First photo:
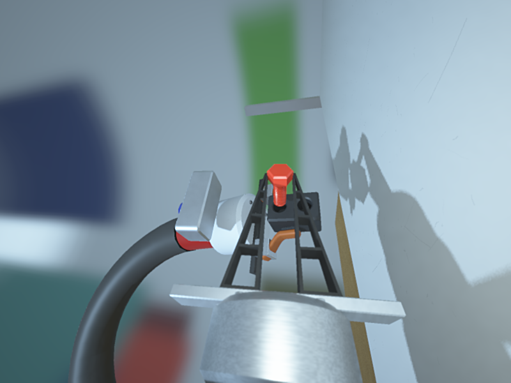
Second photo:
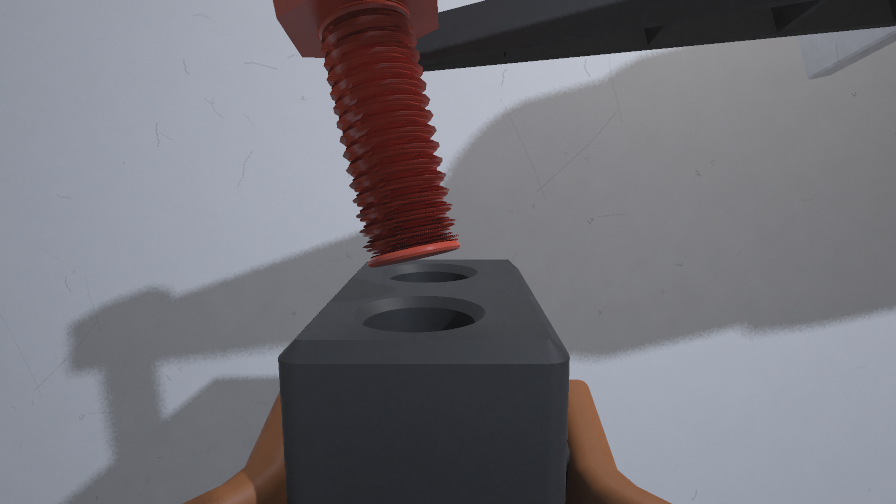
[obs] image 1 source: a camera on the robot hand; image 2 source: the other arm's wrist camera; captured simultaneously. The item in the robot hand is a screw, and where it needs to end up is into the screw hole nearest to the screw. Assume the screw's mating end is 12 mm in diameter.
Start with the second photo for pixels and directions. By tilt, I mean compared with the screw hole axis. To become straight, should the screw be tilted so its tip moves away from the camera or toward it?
It should be tilted so its tip moves away from the camera.
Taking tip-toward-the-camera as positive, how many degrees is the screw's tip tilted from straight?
12 degrees
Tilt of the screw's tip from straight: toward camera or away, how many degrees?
Toward, 12°
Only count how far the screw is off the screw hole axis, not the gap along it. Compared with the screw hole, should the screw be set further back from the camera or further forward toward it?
Further forward
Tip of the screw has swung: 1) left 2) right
2
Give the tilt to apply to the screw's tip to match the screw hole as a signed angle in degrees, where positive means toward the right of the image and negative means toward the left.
-11°
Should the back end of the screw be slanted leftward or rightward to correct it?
It should be slanted rightward.
